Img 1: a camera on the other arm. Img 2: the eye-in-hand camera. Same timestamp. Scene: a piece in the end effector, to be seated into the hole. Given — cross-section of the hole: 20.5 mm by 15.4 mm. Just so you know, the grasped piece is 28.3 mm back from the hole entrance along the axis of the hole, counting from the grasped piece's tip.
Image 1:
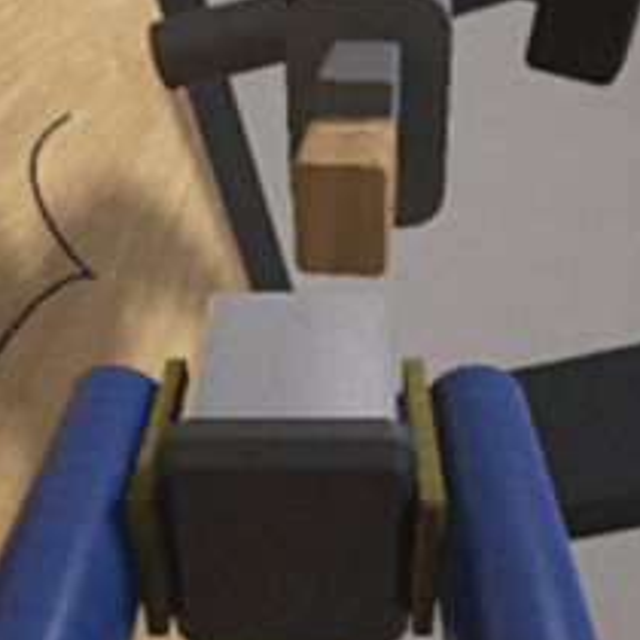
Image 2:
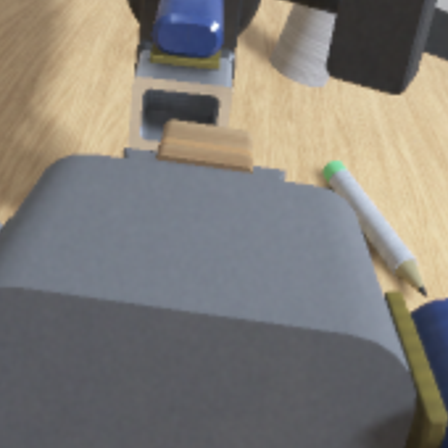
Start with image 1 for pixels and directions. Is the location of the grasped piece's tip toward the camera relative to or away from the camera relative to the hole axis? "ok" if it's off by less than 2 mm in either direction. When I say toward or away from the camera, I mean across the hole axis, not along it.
Toward

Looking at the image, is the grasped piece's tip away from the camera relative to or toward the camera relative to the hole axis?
Toward

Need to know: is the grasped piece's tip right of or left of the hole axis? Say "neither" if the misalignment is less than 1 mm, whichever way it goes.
Right

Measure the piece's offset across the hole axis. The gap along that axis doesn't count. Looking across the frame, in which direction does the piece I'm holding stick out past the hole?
To the right.

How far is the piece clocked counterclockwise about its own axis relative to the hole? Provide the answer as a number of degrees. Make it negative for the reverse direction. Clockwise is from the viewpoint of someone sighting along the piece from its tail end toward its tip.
-1

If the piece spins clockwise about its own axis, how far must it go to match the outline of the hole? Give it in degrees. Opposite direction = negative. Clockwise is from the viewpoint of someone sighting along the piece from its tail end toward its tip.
-1

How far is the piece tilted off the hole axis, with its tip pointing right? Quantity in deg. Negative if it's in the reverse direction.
-7

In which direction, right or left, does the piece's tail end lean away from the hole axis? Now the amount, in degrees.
Right, 7 deg

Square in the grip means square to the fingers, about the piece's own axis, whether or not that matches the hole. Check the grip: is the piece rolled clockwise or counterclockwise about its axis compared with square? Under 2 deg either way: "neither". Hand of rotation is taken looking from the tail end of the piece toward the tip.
Clockwise

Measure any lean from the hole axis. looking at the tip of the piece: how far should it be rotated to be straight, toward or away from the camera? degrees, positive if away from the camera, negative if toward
+3°
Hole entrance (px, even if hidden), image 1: (299, 380)
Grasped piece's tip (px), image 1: (339, 221)
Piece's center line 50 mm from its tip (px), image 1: (366, 115)
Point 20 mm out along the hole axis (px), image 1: (304, 290)
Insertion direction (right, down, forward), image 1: [0.00, 0.45, -0.89]
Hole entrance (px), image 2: (179, 118)
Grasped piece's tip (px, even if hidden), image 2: (205, 153)
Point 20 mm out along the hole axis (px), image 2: (175, 153)
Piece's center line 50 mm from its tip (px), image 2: (190, 264)
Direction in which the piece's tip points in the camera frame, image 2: [0.04, -0.33, 0.94]
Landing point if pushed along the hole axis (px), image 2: (207, 103)
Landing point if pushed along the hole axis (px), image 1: (340, 335)

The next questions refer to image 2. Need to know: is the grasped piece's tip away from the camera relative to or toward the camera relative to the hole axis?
Toward

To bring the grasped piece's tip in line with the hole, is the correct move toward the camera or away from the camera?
Away

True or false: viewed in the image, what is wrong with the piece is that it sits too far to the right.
True
